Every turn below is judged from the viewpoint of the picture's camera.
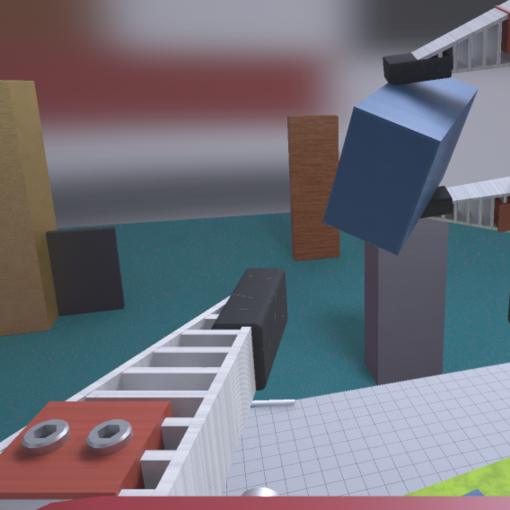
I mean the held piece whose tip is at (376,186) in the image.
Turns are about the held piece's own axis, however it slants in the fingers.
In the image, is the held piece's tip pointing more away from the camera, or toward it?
toward
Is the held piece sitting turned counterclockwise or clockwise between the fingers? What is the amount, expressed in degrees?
19 degrees clockwise
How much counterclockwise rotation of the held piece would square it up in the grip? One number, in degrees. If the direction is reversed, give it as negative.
19
